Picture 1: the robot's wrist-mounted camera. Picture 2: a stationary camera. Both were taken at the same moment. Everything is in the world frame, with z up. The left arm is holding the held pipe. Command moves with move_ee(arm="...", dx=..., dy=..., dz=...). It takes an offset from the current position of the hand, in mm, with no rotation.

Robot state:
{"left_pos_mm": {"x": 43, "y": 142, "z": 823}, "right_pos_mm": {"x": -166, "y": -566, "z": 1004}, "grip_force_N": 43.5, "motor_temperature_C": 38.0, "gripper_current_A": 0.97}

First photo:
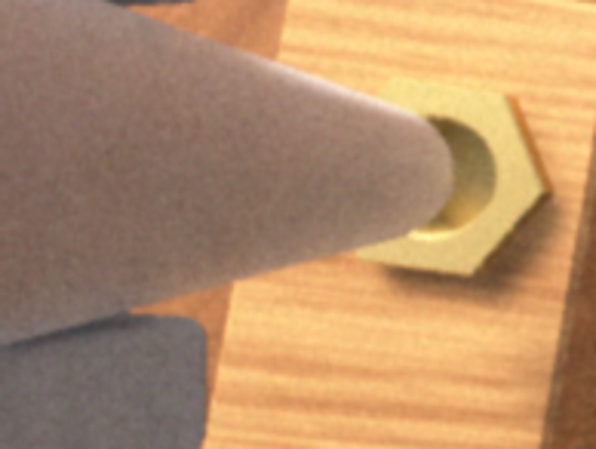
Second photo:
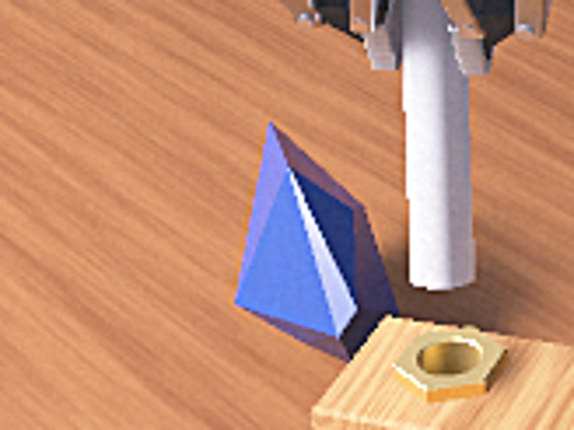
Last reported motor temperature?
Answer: 38.0 C

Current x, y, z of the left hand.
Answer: {"x": 43, "y": 142, "z": 823}

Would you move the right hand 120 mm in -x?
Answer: move_ee(arm="right", dx=-120, dy=0, dz=0)
